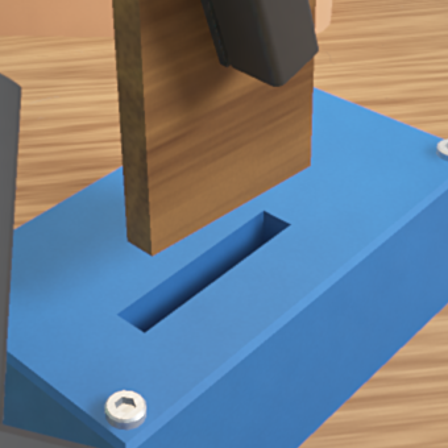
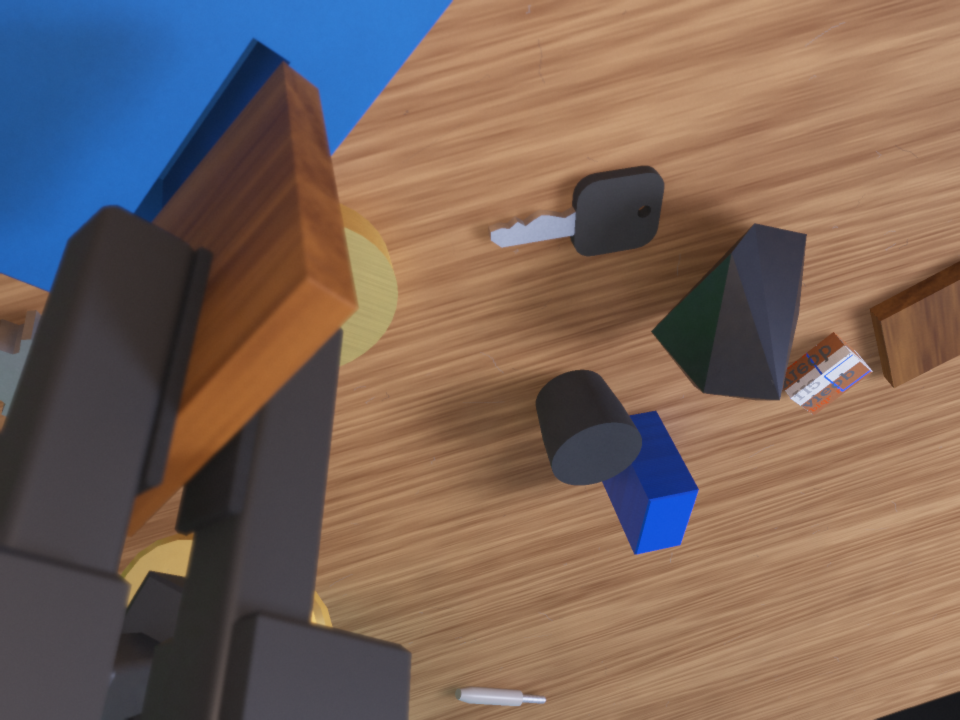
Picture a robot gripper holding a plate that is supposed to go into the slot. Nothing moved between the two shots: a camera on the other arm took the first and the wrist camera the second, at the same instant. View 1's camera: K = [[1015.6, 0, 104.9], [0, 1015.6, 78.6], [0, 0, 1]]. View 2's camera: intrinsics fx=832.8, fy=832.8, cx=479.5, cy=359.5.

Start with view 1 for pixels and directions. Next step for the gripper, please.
Swing the plate's back end 3 degrees toward the camera, pivoting on its leading end. Roll it 4 degrees counterclockwise, as seen from its back end. Move the plate 2.6 mm left and 2.8 mm toward the camera. Then slide it straight in.
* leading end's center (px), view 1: (223, 202)
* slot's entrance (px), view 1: (208, 267)
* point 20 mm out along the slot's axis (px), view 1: (210, 183)
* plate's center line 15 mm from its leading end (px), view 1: (222, 134)
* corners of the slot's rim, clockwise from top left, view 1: (116, 314), (263, 210), (291, 224), (144, 333)
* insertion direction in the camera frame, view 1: [0.04, 0.87, 0.49]
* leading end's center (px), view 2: (218, 174)
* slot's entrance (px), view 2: (203, 148)
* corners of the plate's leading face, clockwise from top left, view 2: (283, 60), (318, 88), (161, 273), (125, 253)
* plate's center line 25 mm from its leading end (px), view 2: (215, 258)
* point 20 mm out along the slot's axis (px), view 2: (205, 211)
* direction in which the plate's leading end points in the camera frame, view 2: [-0.22, -0.64, 0.73]
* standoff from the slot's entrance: 13.7 mm
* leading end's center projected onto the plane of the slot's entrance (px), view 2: (216, 133)
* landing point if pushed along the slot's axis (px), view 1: (222, 258)
